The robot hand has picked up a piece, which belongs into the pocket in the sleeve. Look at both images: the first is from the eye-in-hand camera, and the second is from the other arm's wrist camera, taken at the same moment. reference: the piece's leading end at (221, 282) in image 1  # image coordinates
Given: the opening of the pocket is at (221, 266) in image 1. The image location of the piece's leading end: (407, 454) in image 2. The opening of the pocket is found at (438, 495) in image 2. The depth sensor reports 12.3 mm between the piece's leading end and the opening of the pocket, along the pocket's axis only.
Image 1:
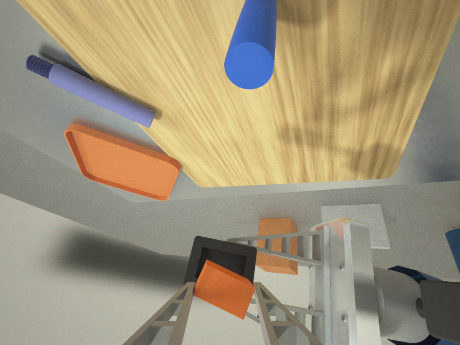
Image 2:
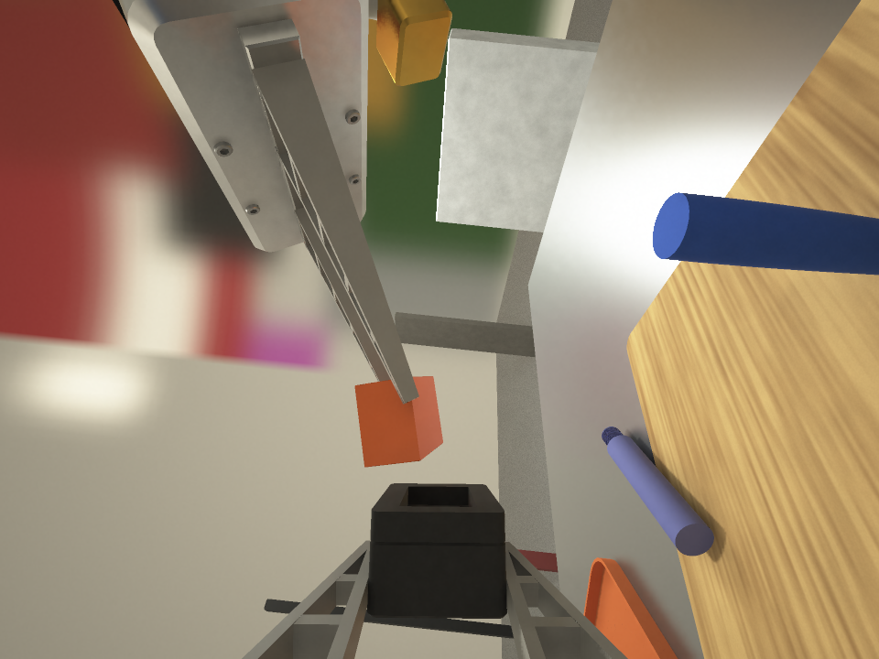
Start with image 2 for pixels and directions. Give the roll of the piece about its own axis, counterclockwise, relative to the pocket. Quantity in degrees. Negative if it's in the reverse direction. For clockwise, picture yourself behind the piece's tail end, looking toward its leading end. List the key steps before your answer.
Across its leading end, its midline runs from (383, 457) to (433, 451)
Matched to the pocket, that would run from (381, 458) to (434, 450)
So it's rolled about 13° clockwise
So: -13
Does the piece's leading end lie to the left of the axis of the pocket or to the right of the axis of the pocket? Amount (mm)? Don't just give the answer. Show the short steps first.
Leading end at (407, 454), pocket at (438, 495)
Gap along the axis ≈ 12.3 mm
Pushed straight in, it lands at (406, 496)
Its miss has a component of 31.3 px left
Scale that way ≈ 3.26 px/mm
Offset = 31.3 / 3.26 = 9.6 mm
So: 9.6 mm left
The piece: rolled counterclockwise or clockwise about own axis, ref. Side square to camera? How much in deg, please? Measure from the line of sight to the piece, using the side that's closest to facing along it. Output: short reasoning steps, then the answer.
Across its leading end, its midline runs from (383, 457) to (433, 451)
Square to the camera, that would run from (381, 458) to (433, 449)
So it's rolled about 19° clockwise
So: 19 degrees clockwise
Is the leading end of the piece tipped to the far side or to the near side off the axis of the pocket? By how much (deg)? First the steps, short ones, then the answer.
If it were straight, the piece would be seen about 86° from end-on
It's seen about 82° from end-on
Its tail end leans 86 - 82 = 4° to the near side, so its leading end points to the far side
So: 4 degrees to the far side
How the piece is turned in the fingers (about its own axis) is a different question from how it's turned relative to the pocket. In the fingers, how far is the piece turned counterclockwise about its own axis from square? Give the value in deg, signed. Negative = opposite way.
-24
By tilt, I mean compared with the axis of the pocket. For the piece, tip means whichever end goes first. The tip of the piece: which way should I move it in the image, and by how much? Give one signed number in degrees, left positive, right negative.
9°
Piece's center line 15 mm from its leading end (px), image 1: (223, 287)
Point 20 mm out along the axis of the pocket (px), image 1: (222, 264)
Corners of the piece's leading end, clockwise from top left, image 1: (206, 259), (247, 279), (237, 305), (195, 285)
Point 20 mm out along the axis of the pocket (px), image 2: (438, 428)
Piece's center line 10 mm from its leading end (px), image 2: (403, 421)
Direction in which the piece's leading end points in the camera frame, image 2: [0.15, 0.98, -0.14]
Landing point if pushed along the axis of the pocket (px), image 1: (221, 281)
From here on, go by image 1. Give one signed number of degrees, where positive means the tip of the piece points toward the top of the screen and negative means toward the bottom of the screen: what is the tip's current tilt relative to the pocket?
10
